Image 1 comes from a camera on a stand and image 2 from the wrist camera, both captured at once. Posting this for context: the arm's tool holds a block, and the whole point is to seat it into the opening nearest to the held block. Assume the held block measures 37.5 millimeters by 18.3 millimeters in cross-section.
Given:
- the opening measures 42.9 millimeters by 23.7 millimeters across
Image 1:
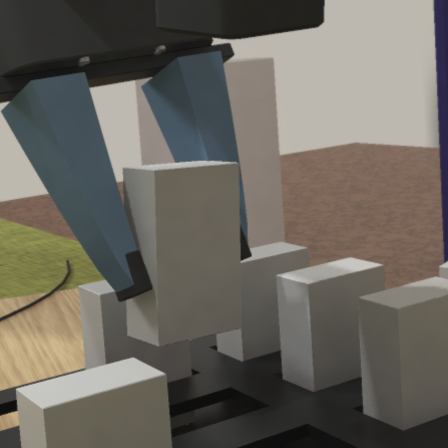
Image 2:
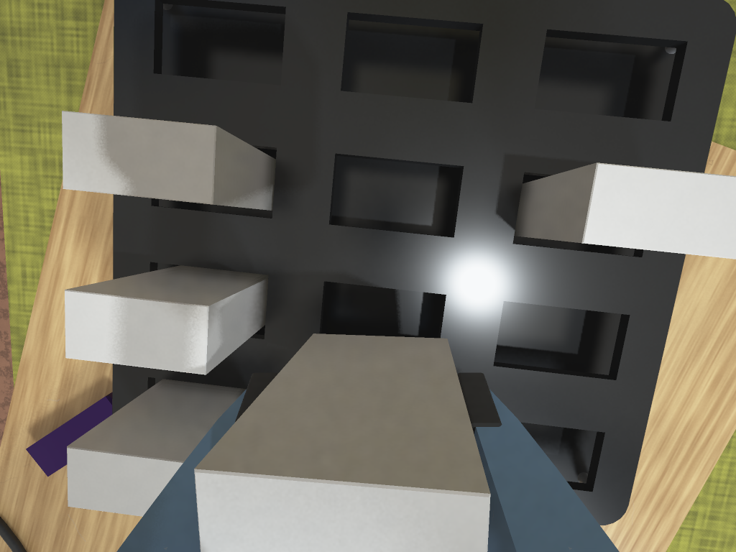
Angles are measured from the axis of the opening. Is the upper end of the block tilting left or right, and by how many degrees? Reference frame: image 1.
Right, 3.0 degrees
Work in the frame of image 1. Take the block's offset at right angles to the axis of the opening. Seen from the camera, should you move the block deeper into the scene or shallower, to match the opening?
Shallower
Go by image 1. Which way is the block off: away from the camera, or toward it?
away
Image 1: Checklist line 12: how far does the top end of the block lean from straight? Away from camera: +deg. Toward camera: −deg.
2.9°
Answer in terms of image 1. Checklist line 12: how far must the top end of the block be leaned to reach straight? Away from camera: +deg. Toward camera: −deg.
-2.9°
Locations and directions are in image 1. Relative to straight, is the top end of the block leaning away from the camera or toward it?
It leans 2.9 degrees away from the camera.
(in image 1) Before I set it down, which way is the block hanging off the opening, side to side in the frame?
Left
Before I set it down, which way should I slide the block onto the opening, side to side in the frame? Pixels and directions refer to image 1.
Right
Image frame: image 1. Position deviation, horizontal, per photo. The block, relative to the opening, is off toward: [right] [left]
Left
